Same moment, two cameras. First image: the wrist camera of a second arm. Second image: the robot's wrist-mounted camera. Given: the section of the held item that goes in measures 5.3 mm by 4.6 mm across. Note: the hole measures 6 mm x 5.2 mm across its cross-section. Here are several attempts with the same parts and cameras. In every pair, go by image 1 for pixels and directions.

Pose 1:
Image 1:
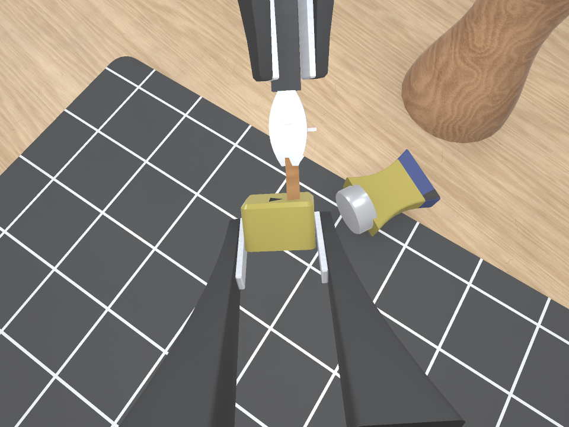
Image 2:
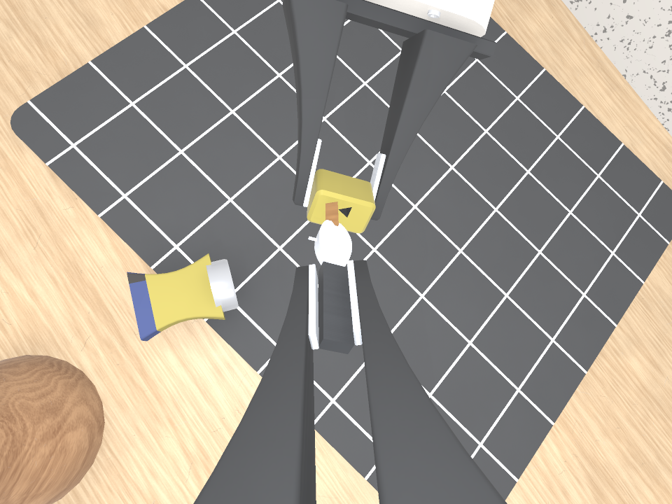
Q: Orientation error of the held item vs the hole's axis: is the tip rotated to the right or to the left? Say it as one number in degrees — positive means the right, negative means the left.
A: -1
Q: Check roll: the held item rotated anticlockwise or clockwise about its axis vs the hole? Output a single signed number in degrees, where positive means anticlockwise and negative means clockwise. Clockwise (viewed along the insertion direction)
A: -2
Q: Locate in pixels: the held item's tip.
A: (291, 199)
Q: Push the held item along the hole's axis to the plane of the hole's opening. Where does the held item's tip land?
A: (291, 199)
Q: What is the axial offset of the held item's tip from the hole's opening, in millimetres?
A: 0.2 mm

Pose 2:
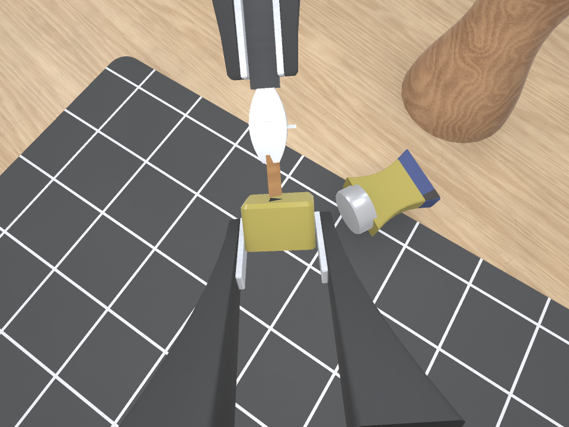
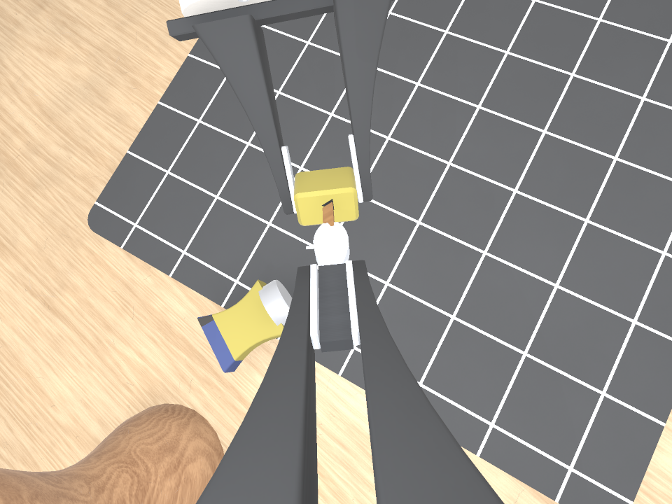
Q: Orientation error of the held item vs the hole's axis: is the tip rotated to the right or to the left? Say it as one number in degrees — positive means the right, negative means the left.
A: 0
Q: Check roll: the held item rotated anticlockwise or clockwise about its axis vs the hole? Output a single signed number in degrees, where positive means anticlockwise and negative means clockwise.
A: 0
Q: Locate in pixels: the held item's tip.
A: (273, 195)
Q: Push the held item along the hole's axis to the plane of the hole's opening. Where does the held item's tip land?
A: (274, 199)
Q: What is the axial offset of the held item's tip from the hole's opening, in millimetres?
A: 1.5 mm
